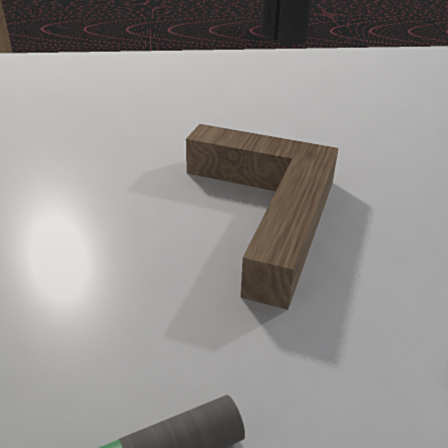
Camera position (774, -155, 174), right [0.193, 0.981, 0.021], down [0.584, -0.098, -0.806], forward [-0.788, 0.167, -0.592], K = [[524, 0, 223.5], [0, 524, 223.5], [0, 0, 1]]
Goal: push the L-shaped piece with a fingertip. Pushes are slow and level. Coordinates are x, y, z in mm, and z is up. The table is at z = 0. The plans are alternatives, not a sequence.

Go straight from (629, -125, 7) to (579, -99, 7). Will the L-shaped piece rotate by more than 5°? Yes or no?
No

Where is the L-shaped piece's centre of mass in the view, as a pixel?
(274, 191)

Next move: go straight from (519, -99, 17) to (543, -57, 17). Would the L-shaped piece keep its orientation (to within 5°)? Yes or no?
Yes

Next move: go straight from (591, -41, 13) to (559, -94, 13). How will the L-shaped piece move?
It slides, and turns clockwise by about 30° (seen from above).
